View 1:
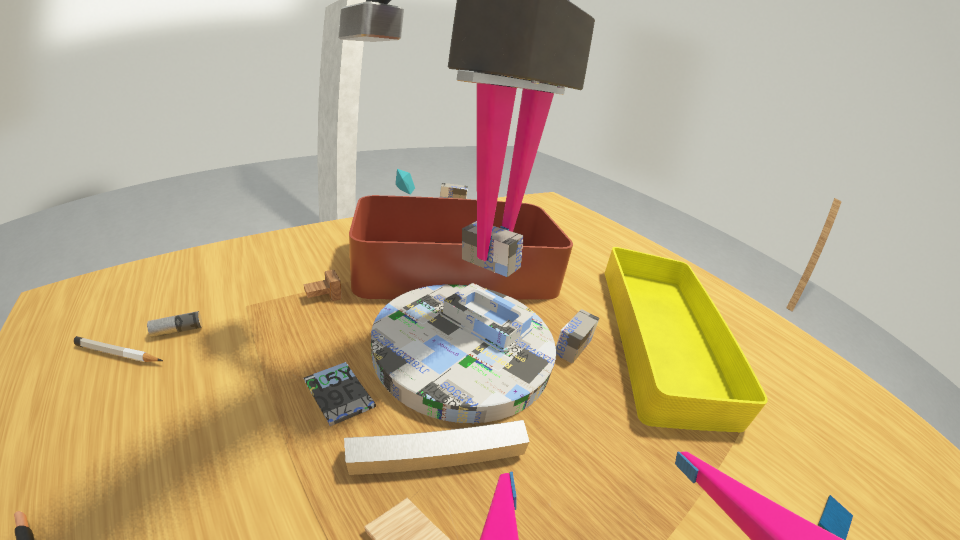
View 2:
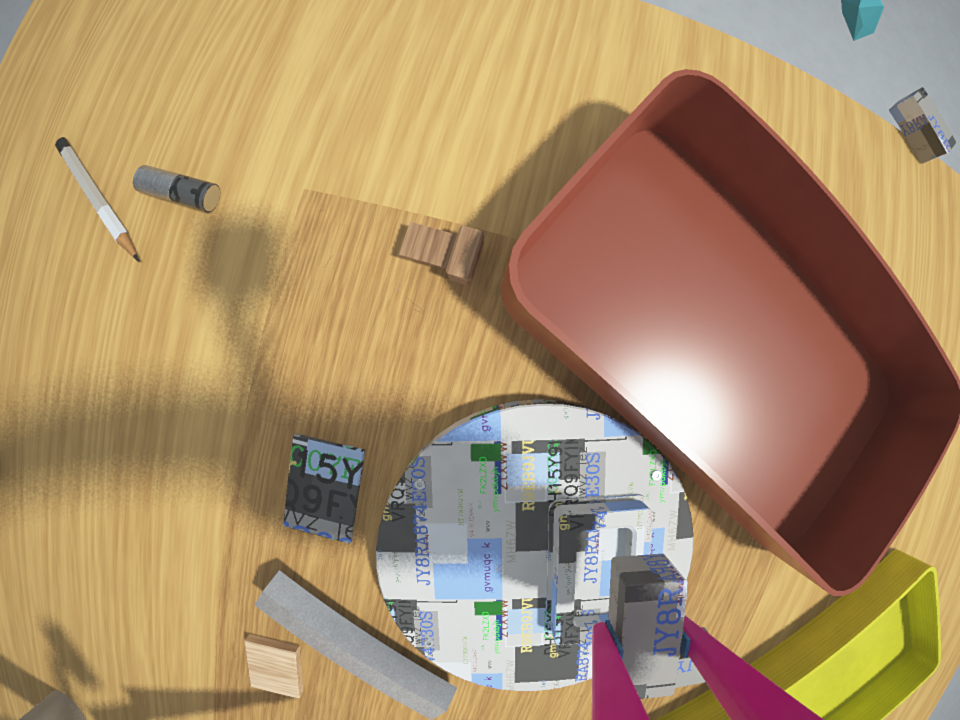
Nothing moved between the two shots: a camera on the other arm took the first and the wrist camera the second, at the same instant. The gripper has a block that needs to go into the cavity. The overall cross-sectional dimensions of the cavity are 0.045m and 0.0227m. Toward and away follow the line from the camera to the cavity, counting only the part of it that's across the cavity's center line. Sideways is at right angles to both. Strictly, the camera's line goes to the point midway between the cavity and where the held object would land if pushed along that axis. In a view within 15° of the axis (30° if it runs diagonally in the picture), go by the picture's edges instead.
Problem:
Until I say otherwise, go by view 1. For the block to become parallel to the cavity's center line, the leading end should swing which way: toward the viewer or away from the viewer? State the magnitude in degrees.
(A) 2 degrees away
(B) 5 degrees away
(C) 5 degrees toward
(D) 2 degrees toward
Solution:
D

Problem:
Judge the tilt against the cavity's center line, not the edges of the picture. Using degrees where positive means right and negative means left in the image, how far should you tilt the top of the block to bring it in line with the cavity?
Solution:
7°

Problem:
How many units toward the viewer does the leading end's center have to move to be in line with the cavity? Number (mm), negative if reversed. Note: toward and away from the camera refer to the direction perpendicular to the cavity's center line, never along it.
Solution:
5.0
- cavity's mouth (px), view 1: (488, 307)
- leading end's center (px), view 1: (491, 263)
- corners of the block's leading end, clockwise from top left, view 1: (461, 259), (476, 250), (521, 266), (507, 277)
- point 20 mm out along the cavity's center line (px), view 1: (492, 285)
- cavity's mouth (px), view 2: (603, 581)
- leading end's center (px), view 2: (634, 610)
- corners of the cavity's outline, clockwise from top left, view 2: (578, 532), (634, 528), (626, 624), (573, 629)
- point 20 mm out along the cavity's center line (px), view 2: (615, 604)
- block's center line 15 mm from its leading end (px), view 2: (644, 629)
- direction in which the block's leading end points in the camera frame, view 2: [0.09, 0.06, 0.99]
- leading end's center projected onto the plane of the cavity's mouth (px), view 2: (609, 567)
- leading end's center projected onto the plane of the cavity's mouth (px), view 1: (484, 302)

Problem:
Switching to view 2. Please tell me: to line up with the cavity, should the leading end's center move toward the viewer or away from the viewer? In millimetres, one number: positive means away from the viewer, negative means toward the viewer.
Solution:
4.1

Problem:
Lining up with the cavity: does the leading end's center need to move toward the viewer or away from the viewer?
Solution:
away

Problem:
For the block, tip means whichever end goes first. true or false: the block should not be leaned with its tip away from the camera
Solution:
true

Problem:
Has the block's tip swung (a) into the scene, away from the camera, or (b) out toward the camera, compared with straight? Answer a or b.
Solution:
a
